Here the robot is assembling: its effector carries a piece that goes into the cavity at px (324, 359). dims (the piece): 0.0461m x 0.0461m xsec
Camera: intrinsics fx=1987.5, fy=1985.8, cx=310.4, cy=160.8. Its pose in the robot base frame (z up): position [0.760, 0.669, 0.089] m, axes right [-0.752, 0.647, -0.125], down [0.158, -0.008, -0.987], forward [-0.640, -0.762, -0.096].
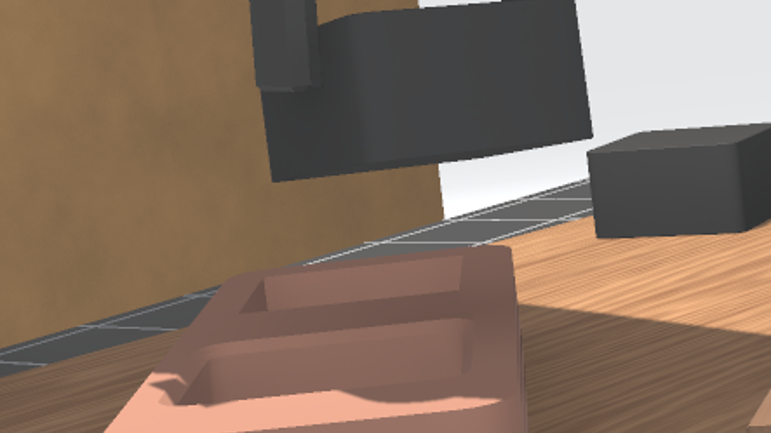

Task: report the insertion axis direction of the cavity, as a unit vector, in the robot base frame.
[0.00, 0.00, -1.00]

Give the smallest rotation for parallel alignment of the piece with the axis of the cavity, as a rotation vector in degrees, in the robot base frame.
[-6, 5, 0]

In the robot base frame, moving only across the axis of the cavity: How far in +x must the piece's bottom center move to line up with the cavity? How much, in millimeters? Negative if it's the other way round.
37

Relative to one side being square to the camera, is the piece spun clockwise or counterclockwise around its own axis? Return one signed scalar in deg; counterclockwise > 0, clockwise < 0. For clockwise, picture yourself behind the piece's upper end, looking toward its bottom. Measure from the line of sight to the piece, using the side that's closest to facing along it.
28

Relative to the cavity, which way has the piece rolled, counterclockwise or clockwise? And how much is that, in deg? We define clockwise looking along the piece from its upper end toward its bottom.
Counterclockwise, 31°

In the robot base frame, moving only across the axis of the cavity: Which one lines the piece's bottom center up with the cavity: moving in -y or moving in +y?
+y

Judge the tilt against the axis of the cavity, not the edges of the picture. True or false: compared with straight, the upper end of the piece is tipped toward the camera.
False

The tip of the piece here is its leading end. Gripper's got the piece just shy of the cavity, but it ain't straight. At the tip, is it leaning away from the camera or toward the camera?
Toward

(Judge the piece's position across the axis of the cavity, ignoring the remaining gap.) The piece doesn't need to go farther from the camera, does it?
No, it doesn't.

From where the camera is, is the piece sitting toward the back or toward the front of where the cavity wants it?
back

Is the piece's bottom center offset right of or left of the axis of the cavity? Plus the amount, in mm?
Right, 23 mm

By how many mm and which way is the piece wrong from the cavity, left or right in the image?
23 mm right

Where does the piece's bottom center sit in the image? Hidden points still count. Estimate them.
[428, 161]

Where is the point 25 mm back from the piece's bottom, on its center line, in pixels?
[410, 26]

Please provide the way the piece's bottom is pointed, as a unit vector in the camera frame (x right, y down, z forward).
[0.13, 0.99, -0.03]

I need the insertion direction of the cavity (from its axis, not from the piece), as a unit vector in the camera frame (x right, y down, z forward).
[0.13, 0.99, 0.10]

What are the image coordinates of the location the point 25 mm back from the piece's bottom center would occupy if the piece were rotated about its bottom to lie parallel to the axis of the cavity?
[412, 26]

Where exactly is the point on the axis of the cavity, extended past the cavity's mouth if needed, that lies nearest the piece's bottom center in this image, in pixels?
[303, 195]

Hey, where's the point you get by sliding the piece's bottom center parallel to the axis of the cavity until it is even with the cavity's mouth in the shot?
[446, 312]
